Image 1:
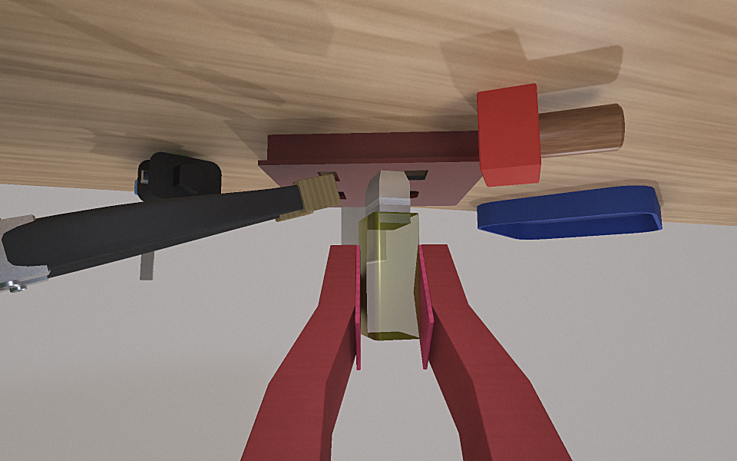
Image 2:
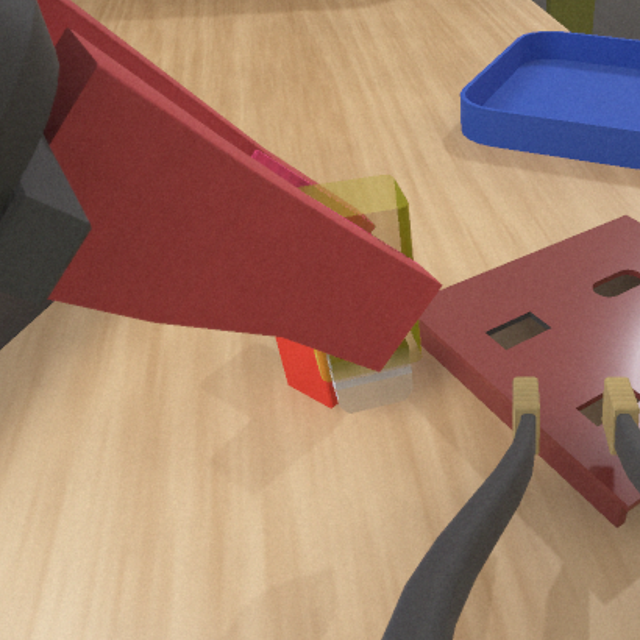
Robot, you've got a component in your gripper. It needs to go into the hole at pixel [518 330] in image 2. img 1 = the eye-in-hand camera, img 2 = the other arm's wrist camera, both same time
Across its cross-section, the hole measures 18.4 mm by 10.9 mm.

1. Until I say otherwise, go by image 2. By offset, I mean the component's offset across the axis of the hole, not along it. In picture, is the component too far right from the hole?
No
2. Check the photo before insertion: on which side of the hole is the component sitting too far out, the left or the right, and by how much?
The left, 40.7 mm
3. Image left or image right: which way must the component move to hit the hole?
Image right
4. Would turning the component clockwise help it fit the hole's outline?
No.
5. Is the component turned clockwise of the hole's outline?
Yes.
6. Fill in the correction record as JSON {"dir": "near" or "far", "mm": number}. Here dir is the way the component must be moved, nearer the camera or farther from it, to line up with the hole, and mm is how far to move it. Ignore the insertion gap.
{"dir": "far", "mm": 43.6}
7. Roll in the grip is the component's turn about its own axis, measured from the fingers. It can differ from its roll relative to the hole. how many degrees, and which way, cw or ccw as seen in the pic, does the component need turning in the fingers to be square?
14° ccw
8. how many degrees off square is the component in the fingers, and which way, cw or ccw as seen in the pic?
14° cw
